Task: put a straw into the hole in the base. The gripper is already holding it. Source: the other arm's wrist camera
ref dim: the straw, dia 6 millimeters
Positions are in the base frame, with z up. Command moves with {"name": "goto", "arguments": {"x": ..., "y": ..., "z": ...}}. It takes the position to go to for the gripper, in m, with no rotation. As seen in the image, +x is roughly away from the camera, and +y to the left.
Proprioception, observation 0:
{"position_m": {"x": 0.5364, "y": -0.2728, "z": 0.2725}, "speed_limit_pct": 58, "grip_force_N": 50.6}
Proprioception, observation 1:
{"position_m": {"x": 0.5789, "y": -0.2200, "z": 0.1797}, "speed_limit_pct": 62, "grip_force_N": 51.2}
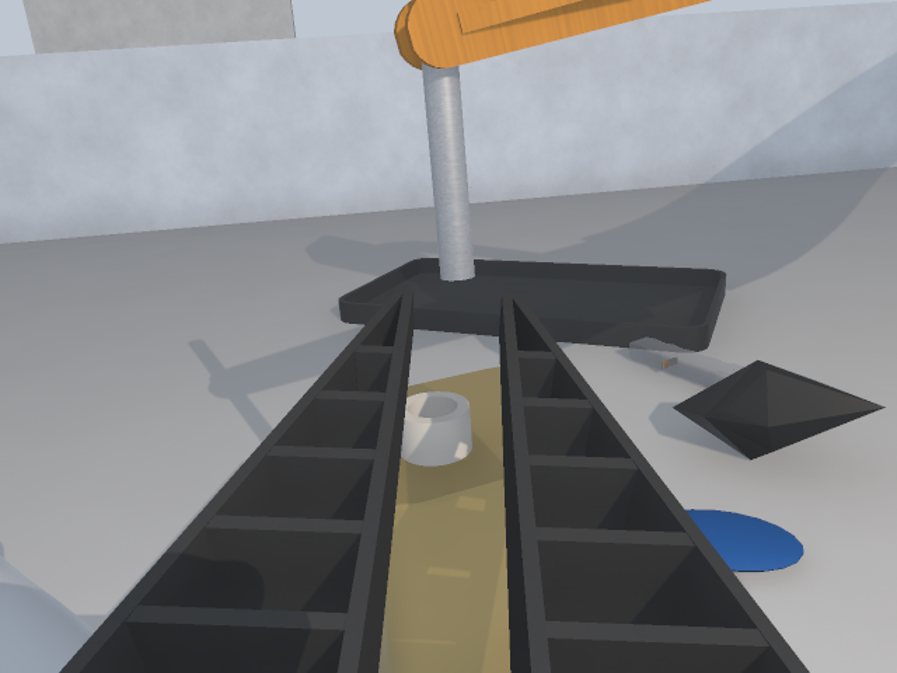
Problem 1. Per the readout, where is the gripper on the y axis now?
-0.2200 m

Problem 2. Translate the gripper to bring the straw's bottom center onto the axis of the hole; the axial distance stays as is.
{"name": "goto", "arguments": {"x": 0.5778, "y": -0.2138, "z": 0.1797}}

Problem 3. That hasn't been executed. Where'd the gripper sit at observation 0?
{"x": 0.5364, "y": -0.2728, "z": 0.2725}
